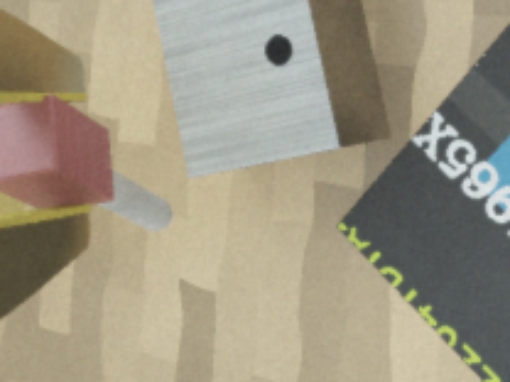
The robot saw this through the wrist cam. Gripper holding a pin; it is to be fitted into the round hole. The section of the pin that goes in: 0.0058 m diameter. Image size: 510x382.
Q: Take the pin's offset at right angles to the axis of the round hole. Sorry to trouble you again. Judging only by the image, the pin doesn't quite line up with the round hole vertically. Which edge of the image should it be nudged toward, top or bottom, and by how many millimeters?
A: Top, 27 mm
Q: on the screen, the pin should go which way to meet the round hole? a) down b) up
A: b
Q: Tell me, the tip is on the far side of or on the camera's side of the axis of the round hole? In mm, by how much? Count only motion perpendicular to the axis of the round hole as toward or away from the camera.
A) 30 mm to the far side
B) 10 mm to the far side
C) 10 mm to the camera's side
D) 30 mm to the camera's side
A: B
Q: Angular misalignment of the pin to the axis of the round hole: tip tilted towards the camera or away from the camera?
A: Away
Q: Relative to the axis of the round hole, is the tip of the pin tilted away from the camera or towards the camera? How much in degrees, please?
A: Away, 16°
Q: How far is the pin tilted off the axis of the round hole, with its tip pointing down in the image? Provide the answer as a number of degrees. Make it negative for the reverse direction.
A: 17
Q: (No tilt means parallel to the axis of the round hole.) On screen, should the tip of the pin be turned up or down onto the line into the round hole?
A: up
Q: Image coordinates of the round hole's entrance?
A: (278, 50)
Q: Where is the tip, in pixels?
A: (158, 215)
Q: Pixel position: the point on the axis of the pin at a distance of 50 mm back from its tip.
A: (30, 145)
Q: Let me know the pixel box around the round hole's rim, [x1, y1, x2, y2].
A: [264, 34, 292, 66]
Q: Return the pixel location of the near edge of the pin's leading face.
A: (170, 215)
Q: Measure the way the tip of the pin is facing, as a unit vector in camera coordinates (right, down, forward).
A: [0.36, 0.31, 0.88]
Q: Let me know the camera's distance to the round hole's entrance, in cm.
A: 24.9 cm
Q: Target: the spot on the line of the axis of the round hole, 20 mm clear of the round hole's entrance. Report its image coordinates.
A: (223, 52)
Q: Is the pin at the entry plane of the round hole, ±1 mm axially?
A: No
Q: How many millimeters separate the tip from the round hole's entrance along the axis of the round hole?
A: 33 mm
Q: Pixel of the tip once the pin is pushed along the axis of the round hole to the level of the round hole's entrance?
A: (253, 194)
